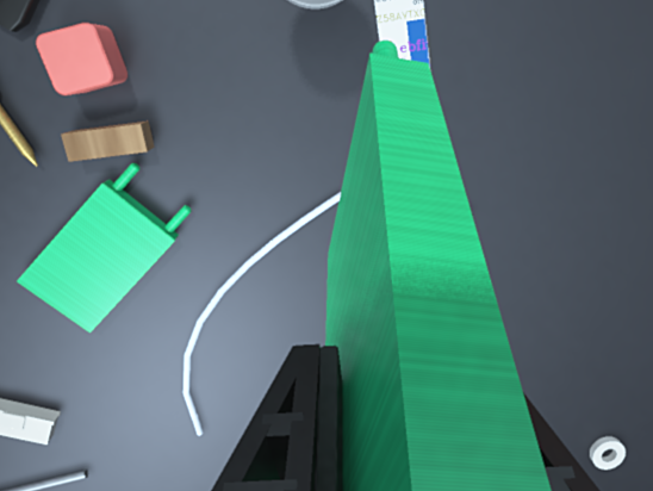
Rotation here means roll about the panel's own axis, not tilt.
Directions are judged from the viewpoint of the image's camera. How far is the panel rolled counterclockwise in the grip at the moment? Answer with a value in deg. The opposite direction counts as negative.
-13
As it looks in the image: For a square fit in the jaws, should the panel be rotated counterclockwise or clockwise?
Counterclockwise
